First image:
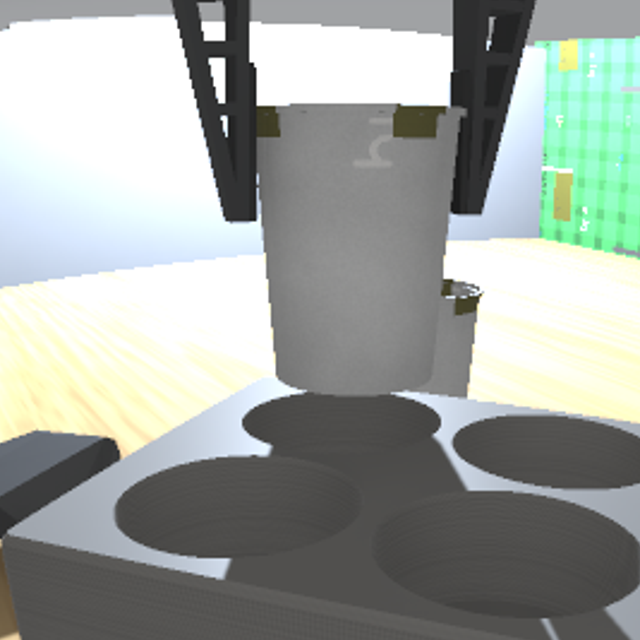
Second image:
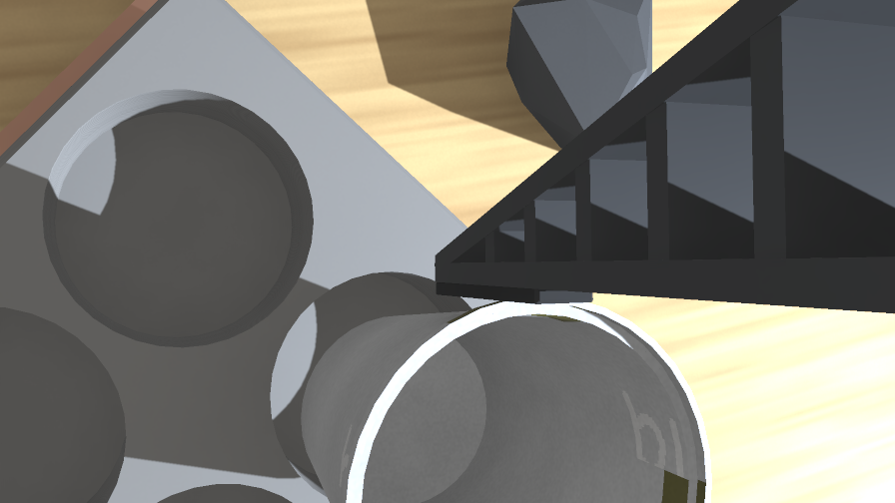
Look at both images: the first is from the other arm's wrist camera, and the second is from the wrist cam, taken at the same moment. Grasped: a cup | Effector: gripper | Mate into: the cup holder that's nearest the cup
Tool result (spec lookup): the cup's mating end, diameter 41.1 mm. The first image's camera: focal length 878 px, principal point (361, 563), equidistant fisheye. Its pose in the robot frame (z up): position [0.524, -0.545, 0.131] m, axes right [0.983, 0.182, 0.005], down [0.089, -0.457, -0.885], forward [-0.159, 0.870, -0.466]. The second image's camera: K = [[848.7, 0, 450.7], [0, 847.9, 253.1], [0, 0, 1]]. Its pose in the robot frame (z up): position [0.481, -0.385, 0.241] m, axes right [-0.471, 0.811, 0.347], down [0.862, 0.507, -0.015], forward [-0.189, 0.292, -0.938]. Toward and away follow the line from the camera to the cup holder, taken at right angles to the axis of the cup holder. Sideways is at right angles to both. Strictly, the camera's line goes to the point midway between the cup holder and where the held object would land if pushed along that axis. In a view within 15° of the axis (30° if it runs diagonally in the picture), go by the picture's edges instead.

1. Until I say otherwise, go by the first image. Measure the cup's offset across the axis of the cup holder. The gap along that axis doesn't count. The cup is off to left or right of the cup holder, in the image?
Right
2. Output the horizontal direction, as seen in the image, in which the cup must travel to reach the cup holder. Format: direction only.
left
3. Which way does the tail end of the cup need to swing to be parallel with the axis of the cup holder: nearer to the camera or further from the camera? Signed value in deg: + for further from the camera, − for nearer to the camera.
1
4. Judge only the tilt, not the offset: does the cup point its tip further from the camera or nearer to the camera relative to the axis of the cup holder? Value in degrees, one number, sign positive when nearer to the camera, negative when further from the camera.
-1
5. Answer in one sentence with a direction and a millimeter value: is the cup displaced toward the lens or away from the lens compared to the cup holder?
It is displaced 1 mm toward the lens.
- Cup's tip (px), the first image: (354, 372)
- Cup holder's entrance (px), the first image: (341, 418)
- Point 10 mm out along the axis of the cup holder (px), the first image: (341, 382)
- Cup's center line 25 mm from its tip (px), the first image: (354, 279)
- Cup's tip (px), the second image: (398, 413)
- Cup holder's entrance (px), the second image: (390, 390)
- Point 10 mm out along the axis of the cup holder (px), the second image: (403, 397)
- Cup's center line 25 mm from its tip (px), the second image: (436, 435)
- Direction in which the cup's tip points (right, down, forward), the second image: [-0.34, 0.01, 0.94]
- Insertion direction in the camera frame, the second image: [-0.35, 0.02, 0.94]
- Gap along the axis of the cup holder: 13 mm
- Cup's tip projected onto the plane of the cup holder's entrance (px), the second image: (381, 403)
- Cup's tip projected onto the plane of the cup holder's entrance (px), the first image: (354, 419)
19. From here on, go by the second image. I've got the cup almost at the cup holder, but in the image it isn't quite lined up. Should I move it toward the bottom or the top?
top
